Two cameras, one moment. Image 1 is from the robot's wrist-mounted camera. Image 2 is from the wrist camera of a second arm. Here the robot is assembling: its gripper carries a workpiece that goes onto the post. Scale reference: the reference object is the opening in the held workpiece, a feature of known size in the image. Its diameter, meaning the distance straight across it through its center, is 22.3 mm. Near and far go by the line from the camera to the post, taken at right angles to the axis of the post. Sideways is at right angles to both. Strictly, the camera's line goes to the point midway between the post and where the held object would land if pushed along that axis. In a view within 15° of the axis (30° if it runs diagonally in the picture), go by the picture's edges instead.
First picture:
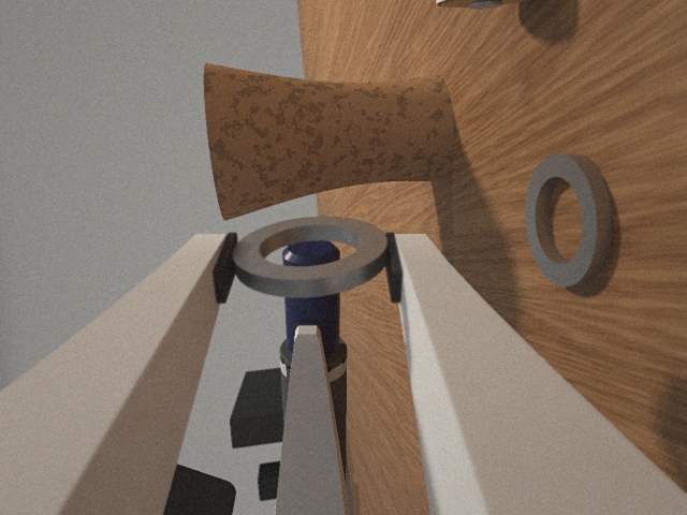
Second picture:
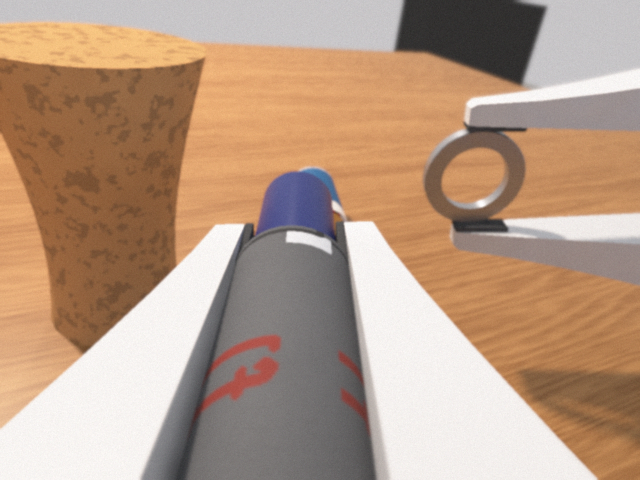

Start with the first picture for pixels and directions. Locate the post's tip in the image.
(311, 247)
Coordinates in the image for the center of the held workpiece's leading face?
(311, 260)
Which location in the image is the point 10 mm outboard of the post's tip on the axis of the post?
(310, 219)
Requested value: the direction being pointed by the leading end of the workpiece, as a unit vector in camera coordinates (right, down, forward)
[0.06, 0.90, 0.43]
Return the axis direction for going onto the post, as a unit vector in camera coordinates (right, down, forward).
[-0.01, 0.91, 0.43]
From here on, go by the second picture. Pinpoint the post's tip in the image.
(298, 201)
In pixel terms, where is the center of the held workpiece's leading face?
(475, 179)
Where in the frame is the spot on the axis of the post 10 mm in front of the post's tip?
(298, 188)
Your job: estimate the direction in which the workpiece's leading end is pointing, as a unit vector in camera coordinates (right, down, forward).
[0.01, 0.53, -0.85]
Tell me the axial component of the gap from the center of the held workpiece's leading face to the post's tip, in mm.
22.8 mm
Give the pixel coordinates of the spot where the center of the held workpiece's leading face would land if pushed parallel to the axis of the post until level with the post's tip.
(497, 207)
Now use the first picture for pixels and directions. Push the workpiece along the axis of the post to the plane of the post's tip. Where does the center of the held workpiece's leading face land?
(313, 346)
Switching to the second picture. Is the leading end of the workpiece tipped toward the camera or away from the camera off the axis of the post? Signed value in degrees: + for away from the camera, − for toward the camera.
3.7
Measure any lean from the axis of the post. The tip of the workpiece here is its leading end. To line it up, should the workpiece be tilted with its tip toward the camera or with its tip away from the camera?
Tilt it 3.7° with its tip toward the camera.
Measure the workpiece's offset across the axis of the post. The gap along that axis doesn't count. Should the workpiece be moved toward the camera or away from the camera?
toward the camera
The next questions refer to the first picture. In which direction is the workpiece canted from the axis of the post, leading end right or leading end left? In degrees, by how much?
right, 4.0°
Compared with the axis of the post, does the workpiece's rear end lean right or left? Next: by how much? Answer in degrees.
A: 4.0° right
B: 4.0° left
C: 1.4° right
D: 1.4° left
B
